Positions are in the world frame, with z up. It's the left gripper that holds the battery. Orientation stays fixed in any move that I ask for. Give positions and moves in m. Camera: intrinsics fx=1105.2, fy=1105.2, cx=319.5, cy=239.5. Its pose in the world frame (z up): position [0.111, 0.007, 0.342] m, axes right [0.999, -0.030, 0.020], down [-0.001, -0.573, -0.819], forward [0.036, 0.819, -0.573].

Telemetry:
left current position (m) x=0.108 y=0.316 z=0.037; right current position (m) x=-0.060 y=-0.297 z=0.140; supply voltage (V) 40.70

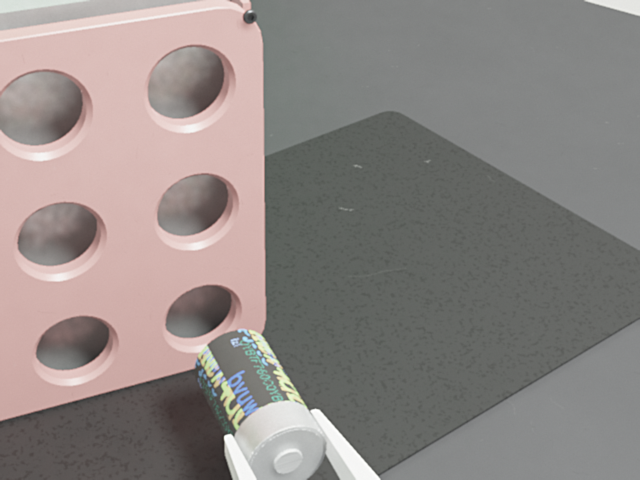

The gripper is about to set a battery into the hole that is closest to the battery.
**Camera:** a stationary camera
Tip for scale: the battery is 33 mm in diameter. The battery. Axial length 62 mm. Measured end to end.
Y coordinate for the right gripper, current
-0.297 m
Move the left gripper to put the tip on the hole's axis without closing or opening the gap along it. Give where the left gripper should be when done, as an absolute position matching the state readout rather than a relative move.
x=0.108 y=0.316 z=0.031
